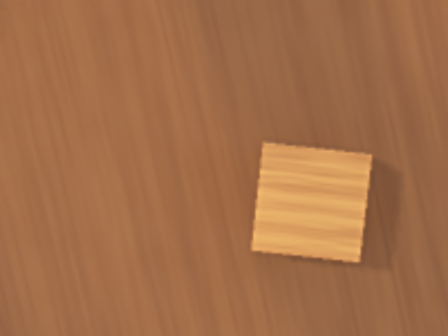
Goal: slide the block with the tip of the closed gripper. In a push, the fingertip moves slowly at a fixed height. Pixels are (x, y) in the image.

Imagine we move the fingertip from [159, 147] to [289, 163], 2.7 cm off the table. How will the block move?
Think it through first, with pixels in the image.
In the image, it goes mostly right.
The center of mass is at [310, 199].
The push's line passes above the center of mass.
Pushing right, above the center of mass, turns it clockwise.
Answer: It slides, and turns clockwise by about 20° (seen from above).
